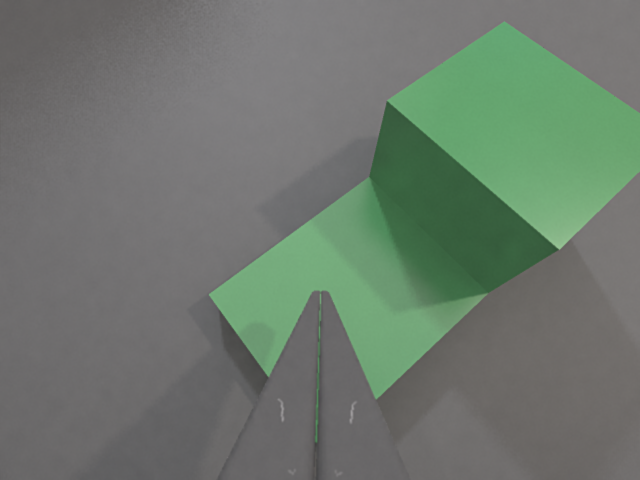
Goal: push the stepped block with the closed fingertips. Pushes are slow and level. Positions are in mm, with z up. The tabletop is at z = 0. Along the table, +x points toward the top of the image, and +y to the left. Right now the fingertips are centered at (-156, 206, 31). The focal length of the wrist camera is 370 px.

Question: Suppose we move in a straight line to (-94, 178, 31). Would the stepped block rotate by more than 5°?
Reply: Yes.

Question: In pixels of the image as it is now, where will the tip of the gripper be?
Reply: (409, 103)

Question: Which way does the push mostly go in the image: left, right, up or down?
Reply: up

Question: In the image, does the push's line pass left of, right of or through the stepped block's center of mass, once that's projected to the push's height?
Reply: Left of it

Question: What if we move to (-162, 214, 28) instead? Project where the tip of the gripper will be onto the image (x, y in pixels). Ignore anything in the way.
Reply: (285, 322)

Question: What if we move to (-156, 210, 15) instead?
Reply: (305, 313)

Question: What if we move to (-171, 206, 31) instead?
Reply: (320, 361)
